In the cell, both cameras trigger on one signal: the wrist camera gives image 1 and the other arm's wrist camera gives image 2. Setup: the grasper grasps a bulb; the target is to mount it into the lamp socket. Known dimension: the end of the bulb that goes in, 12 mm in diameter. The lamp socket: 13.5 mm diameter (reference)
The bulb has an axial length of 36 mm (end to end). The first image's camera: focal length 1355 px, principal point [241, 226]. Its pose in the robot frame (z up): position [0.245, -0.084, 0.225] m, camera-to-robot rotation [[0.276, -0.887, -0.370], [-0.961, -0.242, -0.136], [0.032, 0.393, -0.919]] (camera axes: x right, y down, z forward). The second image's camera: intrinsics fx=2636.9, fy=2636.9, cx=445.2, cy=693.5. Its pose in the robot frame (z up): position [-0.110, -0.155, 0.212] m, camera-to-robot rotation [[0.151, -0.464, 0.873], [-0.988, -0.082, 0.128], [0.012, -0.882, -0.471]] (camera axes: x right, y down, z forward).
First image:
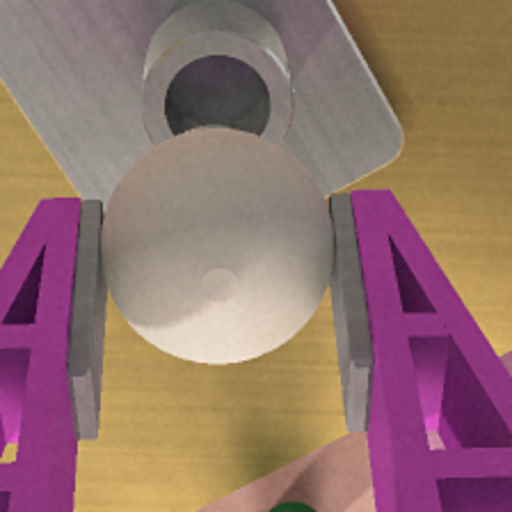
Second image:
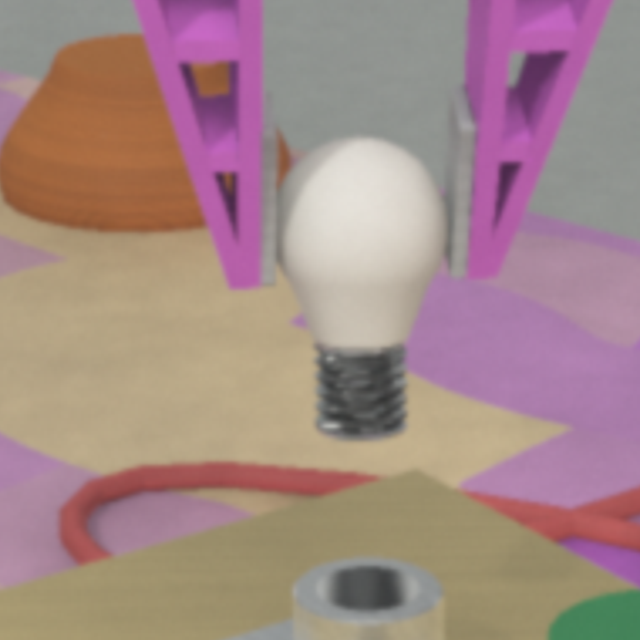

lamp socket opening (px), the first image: [217, 106]
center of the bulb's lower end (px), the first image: [213, 174]
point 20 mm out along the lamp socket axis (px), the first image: [220, 162]
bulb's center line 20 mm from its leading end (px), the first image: [216, 228]
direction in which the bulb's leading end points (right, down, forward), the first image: [-0.03, -0.30, 0.95]
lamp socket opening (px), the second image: [367, 588]
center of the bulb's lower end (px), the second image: [361, 429]
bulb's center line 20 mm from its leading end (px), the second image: [359, 273]
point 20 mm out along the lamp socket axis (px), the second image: [367, 446]
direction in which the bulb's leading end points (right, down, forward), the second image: [0.00, 0.93, 0.38]
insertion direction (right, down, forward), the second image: [-0.01, 0.88, 0.47]
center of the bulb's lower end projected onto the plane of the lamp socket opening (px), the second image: [361, 590]
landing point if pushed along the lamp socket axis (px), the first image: [211, 110]
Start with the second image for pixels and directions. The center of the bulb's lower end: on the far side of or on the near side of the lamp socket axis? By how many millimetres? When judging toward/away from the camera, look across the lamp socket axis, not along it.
0.6 mm to the near side
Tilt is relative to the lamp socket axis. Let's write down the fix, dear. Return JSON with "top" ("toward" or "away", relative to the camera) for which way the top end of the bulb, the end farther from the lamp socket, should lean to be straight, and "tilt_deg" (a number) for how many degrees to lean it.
{"top": "toward", "tilt_deg": 6}
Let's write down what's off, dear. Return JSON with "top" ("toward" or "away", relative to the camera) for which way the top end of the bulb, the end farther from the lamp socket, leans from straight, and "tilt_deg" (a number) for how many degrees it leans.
{"top": "away", "tilt_deg": 6}
